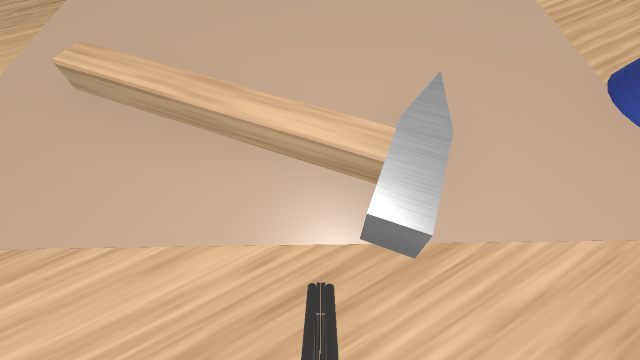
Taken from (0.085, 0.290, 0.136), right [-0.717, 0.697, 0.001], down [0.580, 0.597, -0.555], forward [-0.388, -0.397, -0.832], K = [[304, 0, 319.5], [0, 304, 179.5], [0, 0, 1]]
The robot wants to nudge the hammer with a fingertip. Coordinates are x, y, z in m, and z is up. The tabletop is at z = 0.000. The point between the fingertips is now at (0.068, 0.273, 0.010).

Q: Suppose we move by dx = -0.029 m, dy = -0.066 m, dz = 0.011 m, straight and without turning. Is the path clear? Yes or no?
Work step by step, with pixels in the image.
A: Path of the gripper's tip: (320, 307) to (268, 154)
Height above the table: 0.010 m to 0.021 m
Nothing is in the way.
Answer: Yes

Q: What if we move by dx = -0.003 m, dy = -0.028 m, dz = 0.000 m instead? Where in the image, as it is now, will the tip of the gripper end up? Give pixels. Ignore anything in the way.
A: (280, 252)

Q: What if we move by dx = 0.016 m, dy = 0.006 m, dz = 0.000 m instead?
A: (301, 353)
